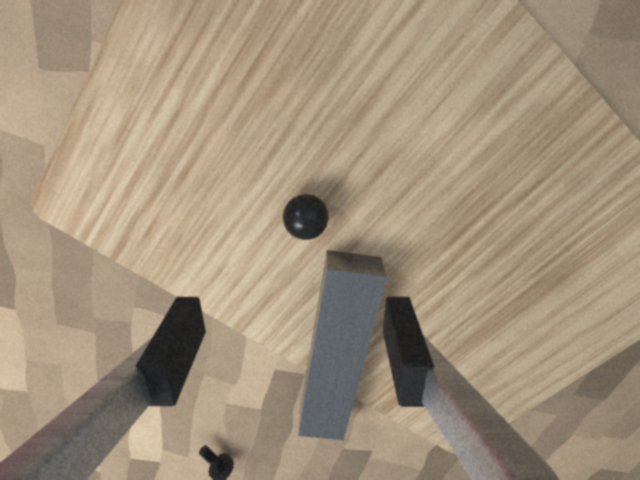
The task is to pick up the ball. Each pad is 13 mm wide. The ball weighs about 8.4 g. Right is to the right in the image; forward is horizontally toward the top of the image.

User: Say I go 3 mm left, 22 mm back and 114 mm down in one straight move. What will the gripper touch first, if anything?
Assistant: Nothing
